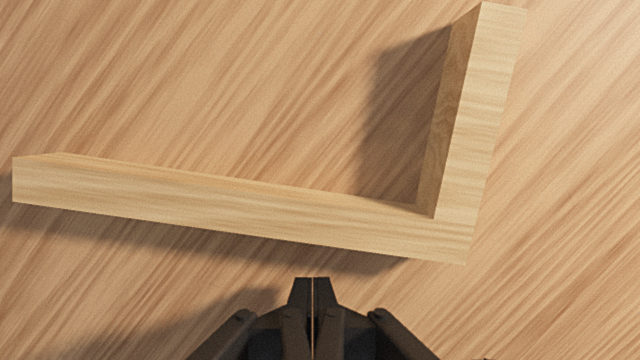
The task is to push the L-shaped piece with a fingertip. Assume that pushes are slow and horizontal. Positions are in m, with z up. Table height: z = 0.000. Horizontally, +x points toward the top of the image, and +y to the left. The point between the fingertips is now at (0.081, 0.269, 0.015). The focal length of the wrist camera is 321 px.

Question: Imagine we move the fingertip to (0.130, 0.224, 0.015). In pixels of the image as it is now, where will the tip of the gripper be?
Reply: (424, 182)

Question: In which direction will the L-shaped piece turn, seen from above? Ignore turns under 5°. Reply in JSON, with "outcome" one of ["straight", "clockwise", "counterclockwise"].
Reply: {"outcome": "counterclockwise"}
